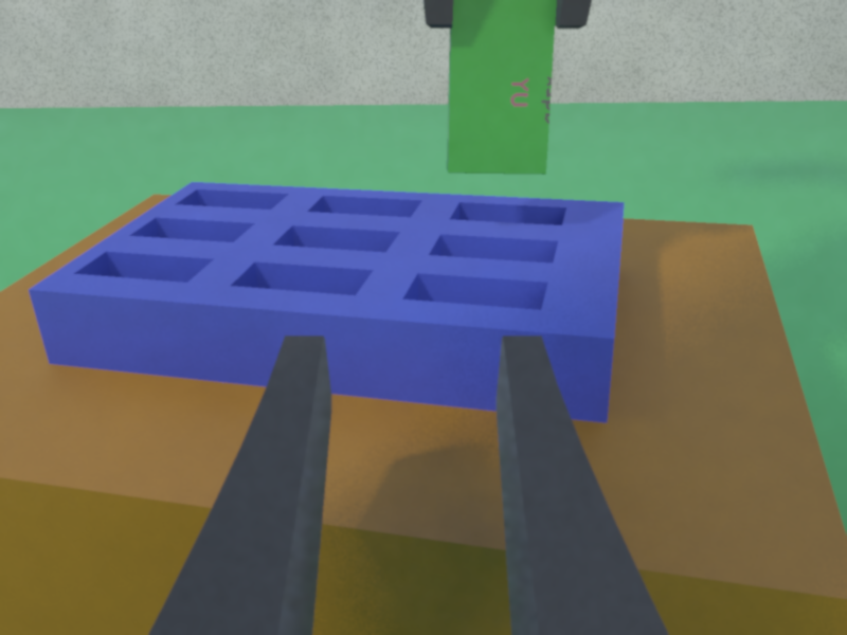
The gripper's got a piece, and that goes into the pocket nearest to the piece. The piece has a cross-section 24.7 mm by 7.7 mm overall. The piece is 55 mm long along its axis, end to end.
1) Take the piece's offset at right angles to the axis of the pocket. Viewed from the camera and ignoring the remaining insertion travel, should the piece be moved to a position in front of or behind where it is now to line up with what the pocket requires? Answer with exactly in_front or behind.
in_front
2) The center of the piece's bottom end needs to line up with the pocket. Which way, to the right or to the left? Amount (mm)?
left, 0.2 mm
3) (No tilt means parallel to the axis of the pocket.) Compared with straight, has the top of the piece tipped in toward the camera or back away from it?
It has tipped 10.8 degrees back away from the camera.
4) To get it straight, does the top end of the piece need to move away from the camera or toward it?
Toward
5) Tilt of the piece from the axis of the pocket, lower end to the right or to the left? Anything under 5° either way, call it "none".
none
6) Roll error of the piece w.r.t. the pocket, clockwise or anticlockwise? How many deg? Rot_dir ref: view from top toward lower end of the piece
anticlockwise, 15.0°
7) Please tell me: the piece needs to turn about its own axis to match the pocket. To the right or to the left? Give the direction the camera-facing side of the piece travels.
left
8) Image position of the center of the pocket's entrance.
(494, 248)
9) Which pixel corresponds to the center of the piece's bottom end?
(495, 171)
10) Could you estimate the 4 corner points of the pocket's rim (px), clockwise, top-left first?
(440, 234), (558, 241), (552, 263), (428, 255)
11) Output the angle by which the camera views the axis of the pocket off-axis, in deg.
67.2°
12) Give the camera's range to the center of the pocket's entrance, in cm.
21.3 cm
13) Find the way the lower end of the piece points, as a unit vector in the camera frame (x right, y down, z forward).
[-0.02, 0.96, 0.29]
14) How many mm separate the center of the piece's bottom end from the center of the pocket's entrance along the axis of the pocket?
17.9 mm
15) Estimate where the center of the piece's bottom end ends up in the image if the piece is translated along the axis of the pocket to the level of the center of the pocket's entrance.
(495, 237)
